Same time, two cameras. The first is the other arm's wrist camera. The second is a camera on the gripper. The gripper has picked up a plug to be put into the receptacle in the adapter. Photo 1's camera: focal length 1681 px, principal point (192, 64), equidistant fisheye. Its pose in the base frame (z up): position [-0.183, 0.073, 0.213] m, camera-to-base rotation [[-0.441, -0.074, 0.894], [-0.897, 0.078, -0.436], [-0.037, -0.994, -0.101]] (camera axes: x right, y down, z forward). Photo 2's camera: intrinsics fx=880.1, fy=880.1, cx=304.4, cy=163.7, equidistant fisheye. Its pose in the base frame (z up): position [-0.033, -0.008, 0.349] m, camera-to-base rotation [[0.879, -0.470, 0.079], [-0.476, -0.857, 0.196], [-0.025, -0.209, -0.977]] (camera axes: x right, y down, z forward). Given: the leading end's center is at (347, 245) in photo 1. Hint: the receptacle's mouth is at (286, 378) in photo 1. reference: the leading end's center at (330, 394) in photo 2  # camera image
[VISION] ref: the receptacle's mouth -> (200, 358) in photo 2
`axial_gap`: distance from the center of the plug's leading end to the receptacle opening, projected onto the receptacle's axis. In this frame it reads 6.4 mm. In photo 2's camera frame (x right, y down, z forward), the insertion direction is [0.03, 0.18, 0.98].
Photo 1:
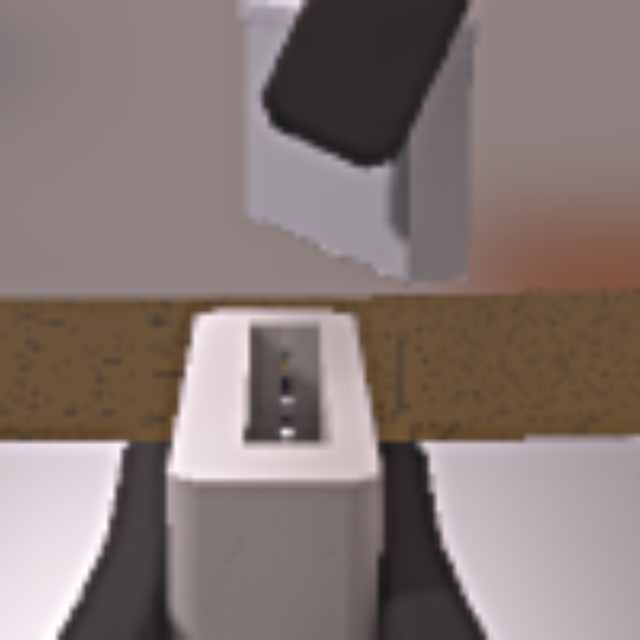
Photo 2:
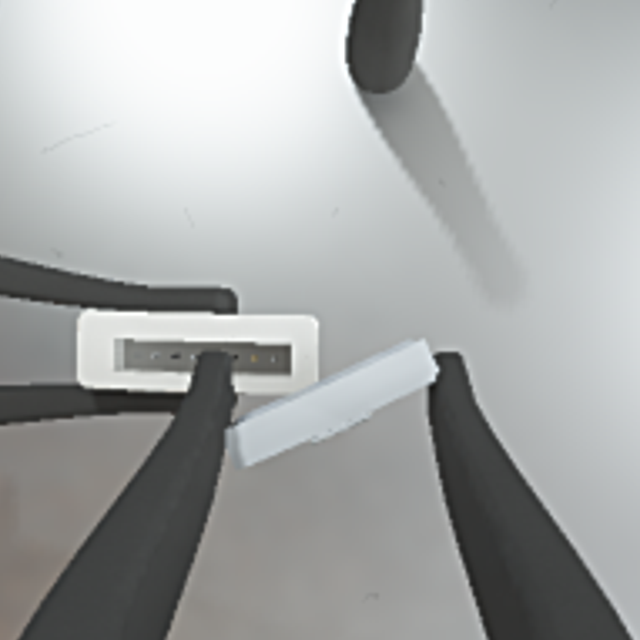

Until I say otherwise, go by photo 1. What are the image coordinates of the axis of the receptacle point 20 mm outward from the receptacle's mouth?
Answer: (288, 157)
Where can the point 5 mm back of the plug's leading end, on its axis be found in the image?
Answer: (348, 198)
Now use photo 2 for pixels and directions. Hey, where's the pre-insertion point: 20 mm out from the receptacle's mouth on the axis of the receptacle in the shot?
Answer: (184, 362)
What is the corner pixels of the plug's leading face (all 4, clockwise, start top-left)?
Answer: (238, 417), (408, 339), (422, 370), (252, 447)
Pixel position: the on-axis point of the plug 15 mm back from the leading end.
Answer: (330, 401)
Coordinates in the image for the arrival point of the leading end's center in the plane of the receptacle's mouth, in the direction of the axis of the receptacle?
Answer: (330, 392)
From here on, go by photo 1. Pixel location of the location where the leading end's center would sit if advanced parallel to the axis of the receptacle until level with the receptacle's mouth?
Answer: (347, 304)
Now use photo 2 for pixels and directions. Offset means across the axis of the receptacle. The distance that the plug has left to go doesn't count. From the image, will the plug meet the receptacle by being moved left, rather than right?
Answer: Yes
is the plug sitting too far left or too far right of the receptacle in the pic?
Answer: too far right
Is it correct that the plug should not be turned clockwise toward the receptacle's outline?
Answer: No
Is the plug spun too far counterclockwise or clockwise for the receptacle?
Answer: Counterclockwise
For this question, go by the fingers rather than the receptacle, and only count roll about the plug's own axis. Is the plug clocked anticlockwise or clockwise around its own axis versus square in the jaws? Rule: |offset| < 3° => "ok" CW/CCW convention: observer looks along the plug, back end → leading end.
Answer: Anticlockwise
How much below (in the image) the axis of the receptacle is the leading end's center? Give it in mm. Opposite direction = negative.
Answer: 6.7
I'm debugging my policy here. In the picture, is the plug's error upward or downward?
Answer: Downward
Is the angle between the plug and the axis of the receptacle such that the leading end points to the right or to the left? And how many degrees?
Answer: 0°
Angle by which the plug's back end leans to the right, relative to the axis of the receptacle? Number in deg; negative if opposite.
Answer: 0
